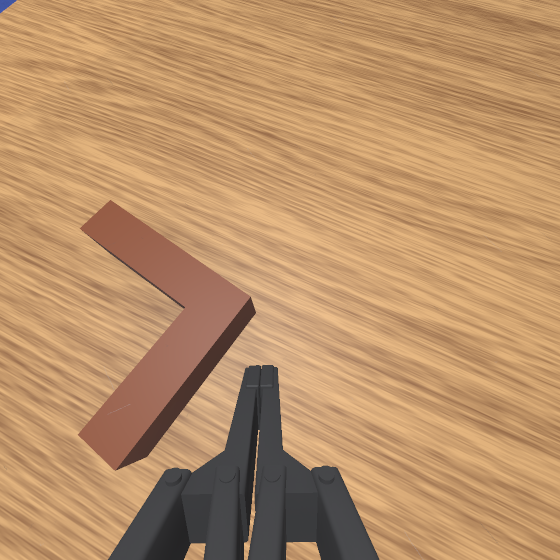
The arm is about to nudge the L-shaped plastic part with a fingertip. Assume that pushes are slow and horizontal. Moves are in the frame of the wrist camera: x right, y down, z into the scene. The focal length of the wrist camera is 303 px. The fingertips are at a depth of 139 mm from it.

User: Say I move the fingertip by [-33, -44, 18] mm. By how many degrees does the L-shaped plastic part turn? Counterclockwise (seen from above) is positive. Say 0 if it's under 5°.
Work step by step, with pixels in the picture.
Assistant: The push goes from [262, 386] to [200, 288].
In the picture, it goes mostly up.
The center of mass is at [169, 313]. Projected to the push's height, it's at [165, 310].
The push's line passes right of the center of mass.
Pushing up, right of the center of mass, turns it counterclockwise.
Answer: 25

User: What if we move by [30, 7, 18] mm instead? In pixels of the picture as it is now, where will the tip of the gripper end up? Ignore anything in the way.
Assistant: [321, 388]
